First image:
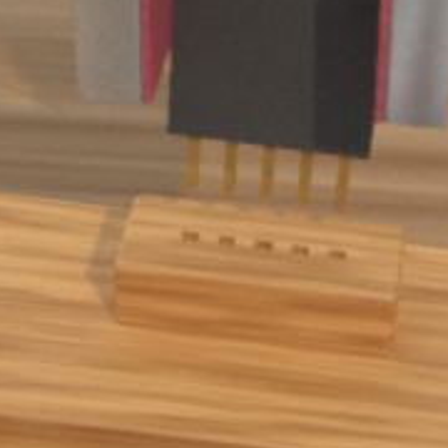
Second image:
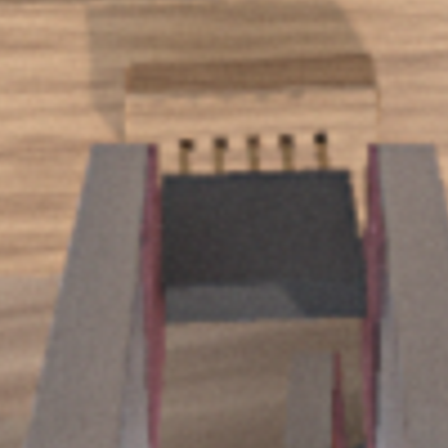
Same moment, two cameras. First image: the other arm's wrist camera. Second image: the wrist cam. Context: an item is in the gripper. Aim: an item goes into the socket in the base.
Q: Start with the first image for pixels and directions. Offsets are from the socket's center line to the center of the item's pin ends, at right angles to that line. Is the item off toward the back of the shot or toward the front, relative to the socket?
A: Toward the back
